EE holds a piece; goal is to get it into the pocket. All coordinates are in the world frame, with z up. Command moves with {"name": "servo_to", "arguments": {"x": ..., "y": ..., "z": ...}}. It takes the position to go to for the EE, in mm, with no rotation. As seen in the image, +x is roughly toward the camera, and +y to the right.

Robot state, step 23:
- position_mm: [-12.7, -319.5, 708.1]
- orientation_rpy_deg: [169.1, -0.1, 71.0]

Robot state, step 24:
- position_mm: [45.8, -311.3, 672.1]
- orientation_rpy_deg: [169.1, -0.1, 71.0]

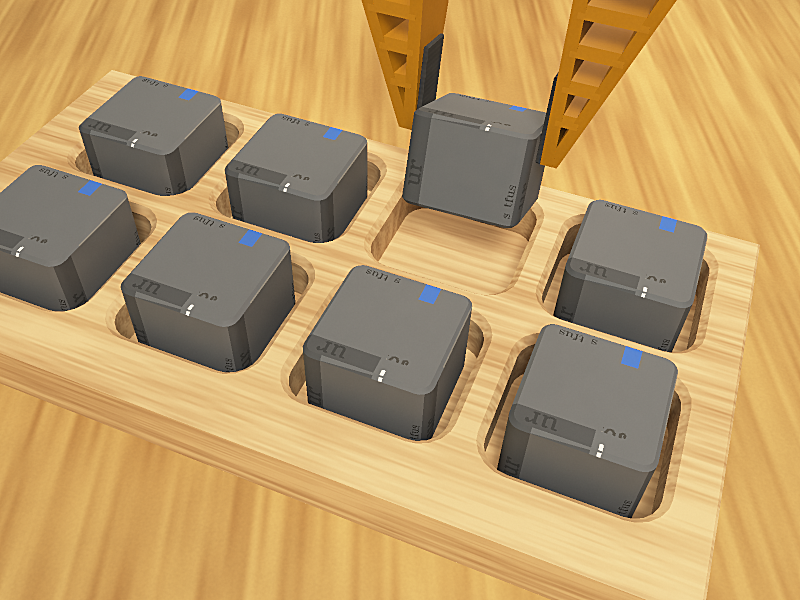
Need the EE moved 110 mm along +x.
{"name": "servo_to", "arguments": {"x": 155.8, "y": -311.3, "z": 672.1}}

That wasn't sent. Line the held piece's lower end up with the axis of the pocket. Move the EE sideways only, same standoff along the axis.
{"name": "servo_to", "arguments": {"x": 48.9, "y": -314.9, "z": 672.1}}
